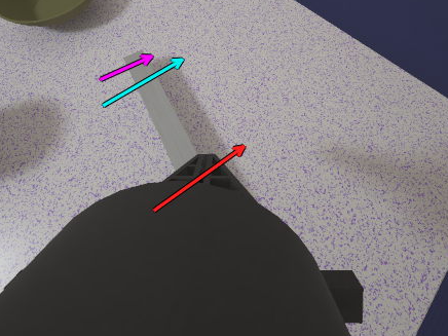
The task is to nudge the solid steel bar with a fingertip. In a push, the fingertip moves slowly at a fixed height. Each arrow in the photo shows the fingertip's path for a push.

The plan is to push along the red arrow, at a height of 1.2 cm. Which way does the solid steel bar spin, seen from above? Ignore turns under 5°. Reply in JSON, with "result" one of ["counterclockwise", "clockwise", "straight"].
{"result": "counterclockwise"}

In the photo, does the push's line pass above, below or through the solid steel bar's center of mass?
Below it

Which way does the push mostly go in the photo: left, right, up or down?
right

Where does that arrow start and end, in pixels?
From [154, 209] to [243, 146]
